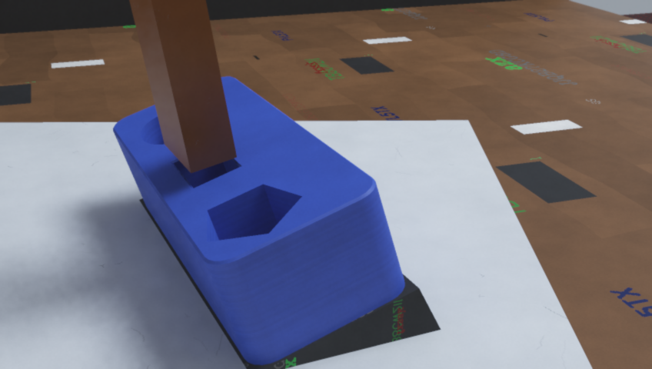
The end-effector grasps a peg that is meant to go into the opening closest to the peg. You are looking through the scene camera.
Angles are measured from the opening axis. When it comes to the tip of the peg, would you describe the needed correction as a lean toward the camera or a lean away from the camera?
Toward
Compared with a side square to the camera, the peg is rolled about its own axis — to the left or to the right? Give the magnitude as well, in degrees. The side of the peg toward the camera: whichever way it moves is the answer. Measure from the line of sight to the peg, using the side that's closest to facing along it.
16 deg right
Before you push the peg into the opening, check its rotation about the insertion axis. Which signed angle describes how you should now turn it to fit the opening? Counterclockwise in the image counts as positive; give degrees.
-3°
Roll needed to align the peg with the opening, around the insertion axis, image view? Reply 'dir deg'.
cw 3
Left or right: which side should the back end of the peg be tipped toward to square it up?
Left
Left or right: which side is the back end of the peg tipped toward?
Right
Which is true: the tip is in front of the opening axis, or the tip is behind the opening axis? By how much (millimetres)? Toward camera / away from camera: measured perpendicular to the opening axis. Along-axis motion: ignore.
0 mm
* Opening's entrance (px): [205, 163]
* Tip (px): [199, 150]
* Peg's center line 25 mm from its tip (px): [189, 102]
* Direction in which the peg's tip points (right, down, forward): [0.12, 0.86, 0.49]
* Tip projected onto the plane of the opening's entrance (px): [205, 163]
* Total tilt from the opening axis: 9 deg
